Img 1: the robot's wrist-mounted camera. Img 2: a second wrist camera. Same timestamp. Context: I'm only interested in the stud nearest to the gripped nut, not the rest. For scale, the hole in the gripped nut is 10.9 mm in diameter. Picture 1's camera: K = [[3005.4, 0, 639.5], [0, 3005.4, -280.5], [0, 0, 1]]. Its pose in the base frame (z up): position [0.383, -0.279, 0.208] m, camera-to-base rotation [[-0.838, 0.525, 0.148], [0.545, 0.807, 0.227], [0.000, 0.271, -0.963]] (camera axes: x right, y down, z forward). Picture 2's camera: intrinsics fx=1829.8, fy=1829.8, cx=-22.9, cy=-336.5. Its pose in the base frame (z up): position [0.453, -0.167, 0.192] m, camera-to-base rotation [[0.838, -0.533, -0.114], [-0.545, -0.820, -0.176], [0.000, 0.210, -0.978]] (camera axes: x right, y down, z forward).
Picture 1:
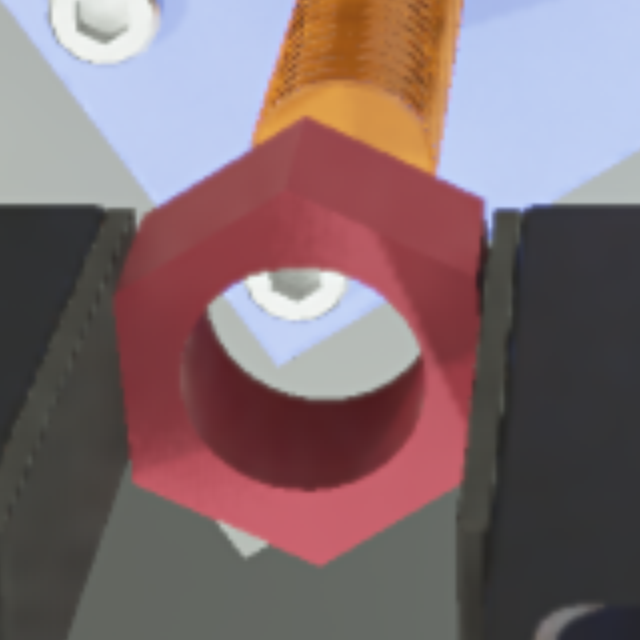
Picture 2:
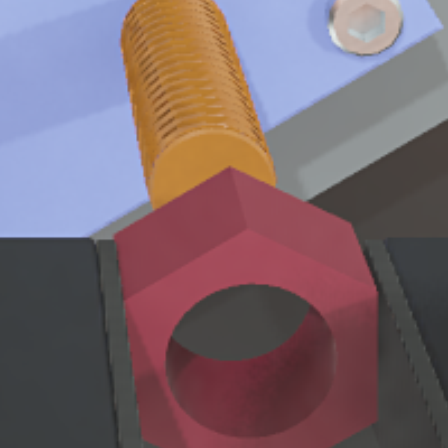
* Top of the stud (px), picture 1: [342, 168]
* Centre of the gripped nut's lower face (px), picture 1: [322, 294]
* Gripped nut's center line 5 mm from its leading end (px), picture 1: [311, 344]
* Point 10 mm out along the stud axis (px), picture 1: [322, 253]
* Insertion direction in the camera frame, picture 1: [0.00, -0.27, 0.96]
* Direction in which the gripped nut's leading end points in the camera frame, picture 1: [0.00, -0.27, 0.96]
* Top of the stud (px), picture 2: [212, 188]
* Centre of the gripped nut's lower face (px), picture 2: [232, 288]
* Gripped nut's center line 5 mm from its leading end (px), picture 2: [243, 330]
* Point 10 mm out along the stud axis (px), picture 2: [230, 258]
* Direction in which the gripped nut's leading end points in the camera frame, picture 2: [0.00, -0.21, 0.98]
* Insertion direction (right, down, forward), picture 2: [0.00, -0.21, 0.98]
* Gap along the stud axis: 14.1 mm
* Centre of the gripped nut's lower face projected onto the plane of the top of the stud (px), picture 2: [207, 187]
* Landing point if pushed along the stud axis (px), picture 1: [350, 169]
